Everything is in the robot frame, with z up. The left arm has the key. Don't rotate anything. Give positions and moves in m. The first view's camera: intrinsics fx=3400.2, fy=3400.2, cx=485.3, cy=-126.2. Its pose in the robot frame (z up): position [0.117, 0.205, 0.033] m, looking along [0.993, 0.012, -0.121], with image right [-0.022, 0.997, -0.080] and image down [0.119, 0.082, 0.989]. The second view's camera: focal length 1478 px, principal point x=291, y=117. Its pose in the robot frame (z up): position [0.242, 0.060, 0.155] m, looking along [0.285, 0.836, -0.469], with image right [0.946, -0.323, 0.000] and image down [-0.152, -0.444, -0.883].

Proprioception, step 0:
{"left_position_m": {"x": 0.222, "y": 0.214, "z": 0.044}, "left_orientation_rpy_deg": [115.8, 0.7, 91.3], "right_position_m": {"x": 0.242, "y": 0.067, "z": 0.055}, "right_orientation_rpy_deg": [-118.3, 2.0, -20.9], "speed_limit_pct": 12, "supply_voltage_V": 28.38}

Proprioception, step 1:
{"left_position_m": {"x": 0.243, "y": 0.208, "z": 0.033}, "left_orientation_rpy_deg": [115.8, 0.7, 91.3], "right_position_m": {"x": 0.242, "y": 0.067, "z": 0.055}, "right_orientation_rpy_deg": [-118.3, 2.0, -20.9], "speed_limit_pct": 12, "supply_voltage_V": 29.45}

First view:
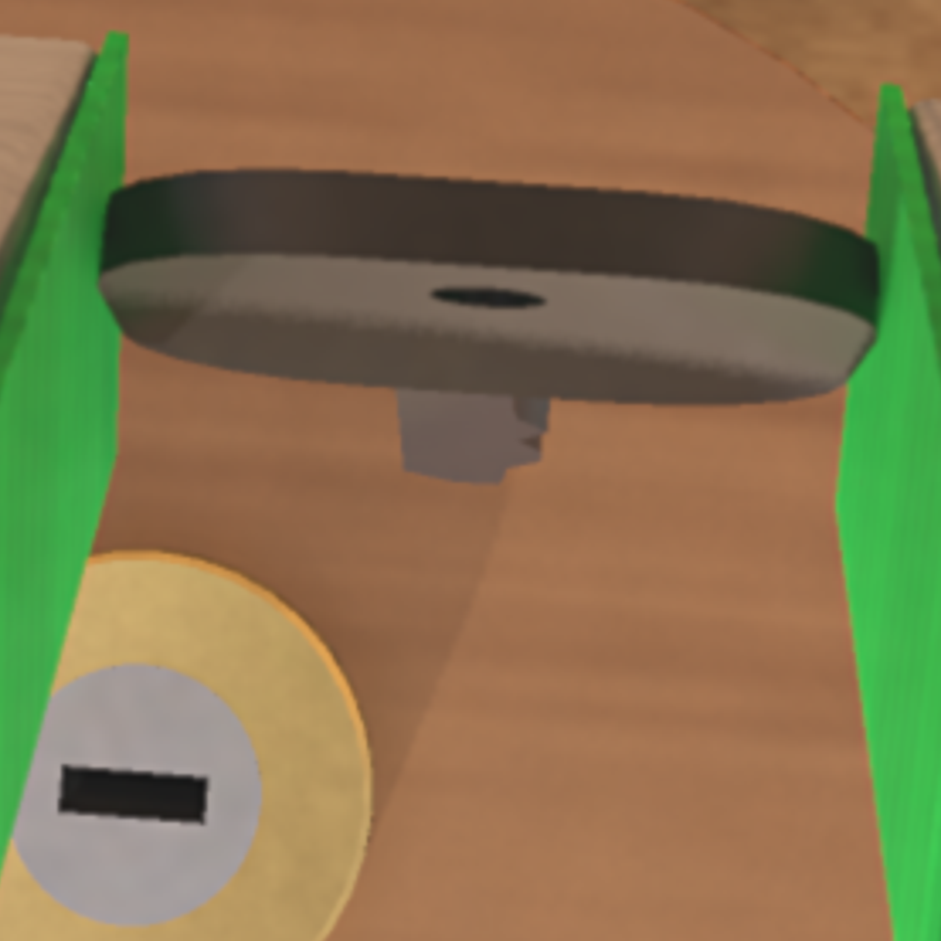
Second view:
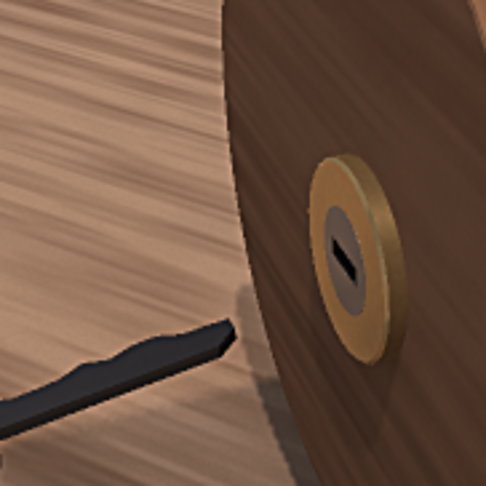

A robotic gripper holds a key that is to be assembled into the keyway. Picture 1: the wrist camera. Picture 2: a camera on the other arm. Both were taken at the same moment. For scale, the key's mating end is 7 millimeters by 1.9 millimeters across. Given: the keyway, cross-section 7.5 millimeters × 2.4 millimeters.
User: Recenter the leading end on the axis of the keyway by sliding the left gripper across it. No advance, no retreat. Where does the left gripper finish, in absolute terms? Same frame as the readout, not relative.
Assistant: {"x": 0.243, "y": 0.192, "z": 0.051}

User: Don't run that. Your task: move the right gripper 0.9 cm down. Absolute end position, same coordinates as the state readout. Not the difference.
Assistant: {"x": 0.242, "y": 0.067, "z": 0.046}
